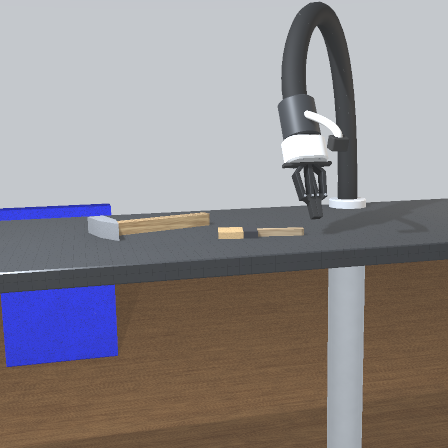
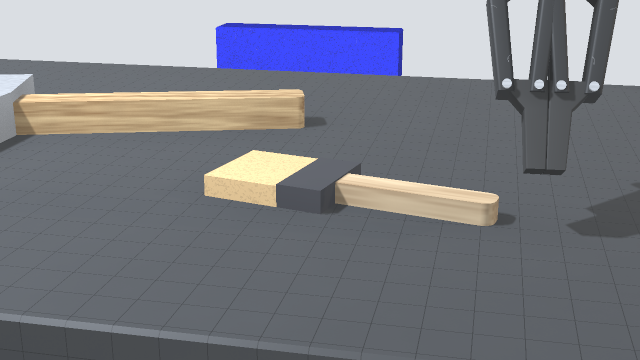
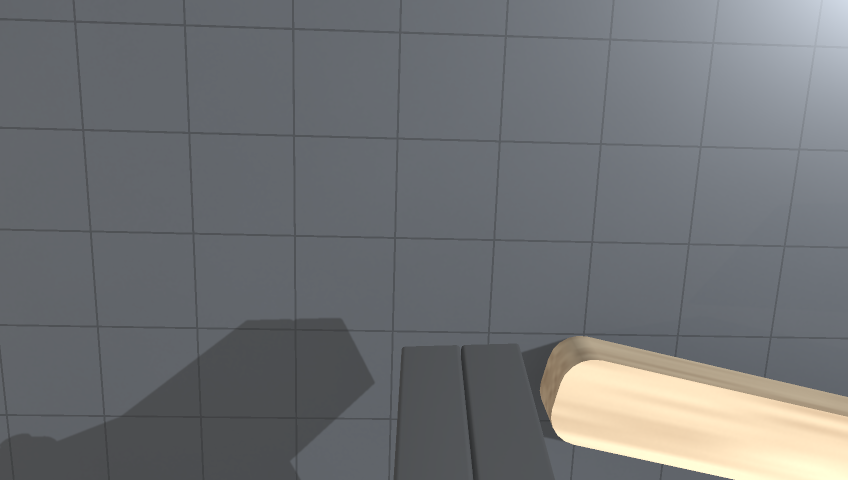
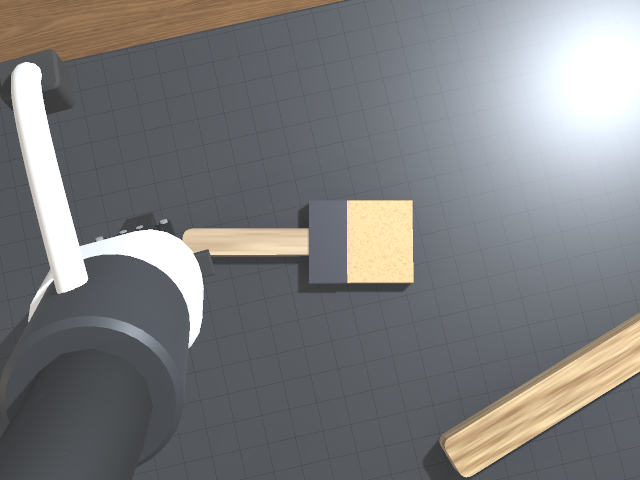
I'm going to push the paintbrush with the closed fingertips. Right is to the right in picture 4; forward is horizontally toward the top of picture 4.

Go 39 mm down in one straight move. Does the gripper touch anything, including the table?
Yes
